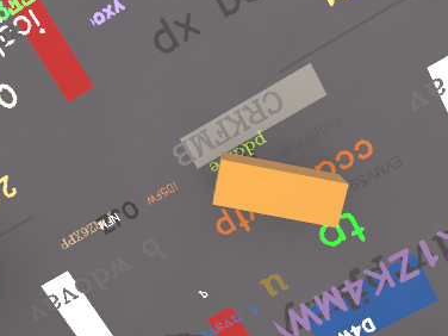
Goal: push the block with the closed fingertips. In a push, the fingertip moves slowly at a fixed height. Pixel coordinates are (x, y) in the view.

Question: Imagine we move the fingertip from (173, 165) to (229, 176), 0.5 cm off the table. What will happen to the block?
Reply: It slides along with almost no turn.

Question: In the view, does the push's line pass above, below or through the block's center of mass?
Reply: Through it

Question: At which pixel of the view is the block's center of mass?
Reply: (278, 188)
